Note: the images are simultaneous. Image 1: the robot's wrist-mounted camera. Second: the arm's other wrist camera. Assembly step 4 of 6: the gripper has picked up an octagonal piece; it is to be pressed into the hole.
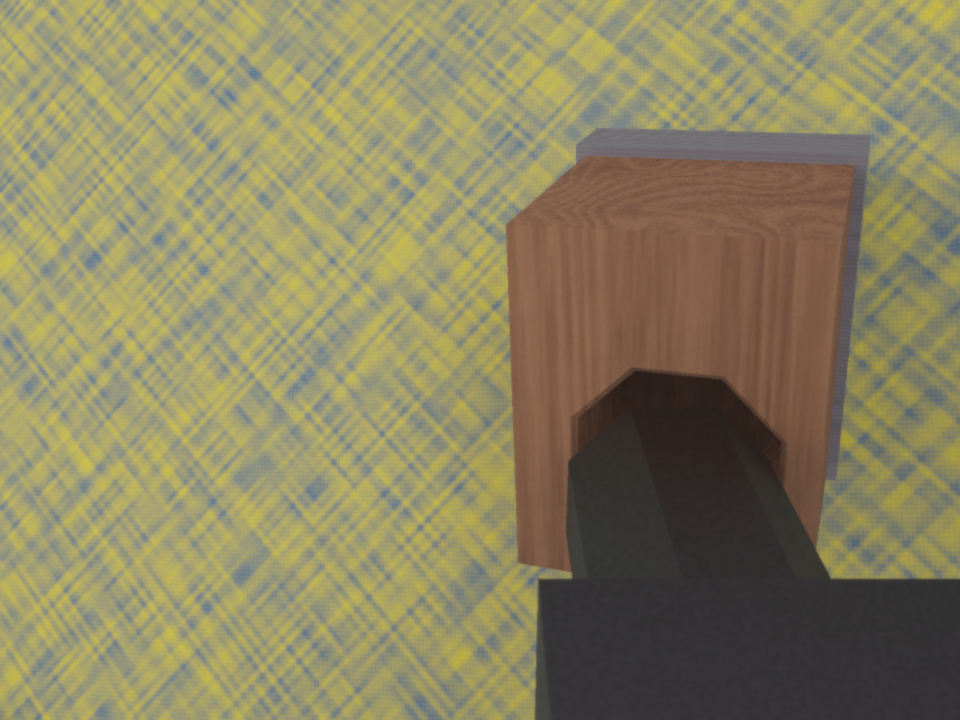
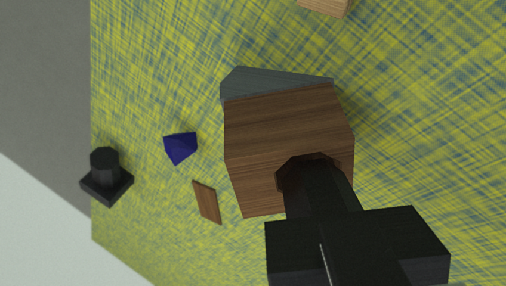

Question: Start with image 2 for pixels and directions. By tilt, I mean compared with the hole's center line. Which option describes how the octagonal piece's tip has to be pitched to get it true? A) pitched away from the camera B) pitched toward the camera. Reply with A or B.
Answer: B

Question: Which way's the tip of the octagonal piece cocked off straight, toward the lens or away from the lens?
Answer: Away

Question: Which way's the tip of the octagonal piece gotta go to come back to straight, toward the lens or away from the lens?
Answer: Toward

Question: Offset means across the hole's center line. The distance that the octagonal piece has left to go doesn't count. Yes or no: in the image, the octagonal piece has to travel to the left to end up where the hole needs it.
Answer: Yes
